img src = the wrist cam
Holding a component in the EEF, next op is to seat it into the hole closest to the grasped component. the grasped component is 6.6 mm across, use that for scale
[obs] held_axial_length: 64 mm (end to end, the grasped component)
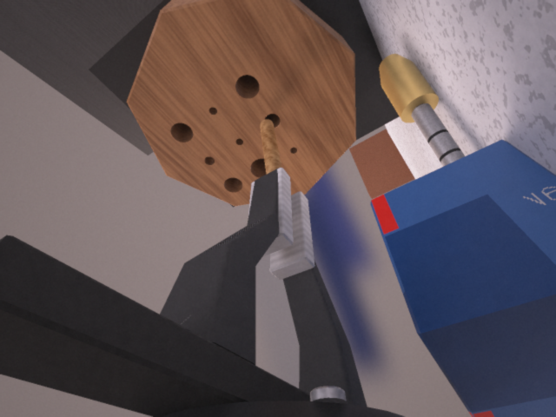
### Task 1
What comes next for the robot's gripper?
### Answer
Tilt the component's tail end 3 degrees to the left, pivoting on its leading end. Move the component 3.0 mm to the right and 1.3 mm further from the camera. Then push it straight in.
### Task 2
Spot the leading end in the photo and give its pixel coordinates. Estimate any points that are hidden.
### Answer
(266, 125)
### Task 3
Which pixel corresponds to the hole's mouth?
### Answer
(272, 121)
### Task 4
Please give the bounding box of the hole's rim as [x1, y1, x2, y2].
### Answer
[264, 113, 280, 128]
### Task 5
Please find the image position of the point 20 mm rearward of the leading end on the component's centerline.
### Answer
(270, 146)
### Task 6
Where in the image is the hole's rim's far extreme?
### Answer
(272, 128)
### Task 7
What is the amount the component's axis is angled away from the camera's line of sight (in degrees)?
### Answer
27
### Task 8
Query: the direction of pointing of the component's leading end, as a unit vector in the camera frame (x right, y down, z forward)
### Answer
[-0.10, -0.66, 0.74]
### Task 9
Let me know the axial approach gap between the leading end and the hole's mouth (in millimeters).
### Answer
6.6
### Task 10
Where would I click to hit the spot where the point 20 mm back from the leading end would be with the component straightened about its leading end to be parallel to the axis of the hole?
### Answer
(267, 147)
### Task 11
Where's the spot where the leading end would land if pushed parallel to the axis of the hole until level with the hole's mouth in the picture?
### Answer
(266, 119)
